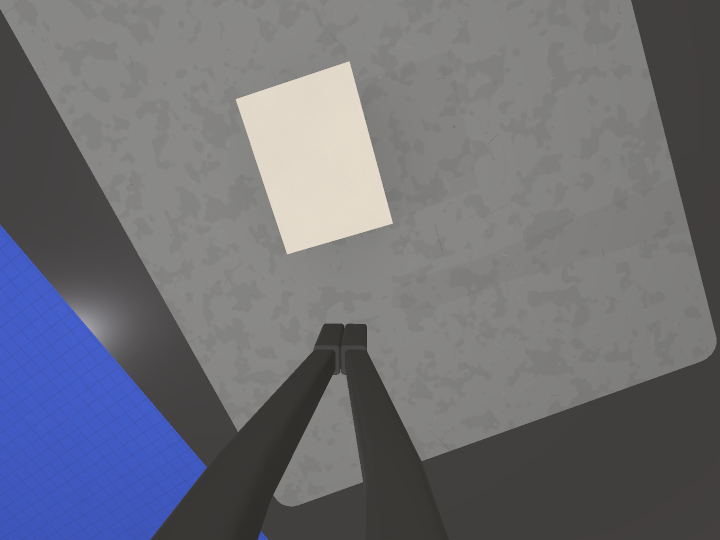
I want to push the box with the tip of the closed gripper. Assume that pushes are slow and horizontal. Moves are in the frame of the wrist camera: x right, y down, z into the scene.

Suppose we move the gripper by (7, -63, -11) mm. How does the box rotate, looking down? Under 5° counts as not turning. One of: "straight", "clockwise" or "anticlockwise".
anticlockwise
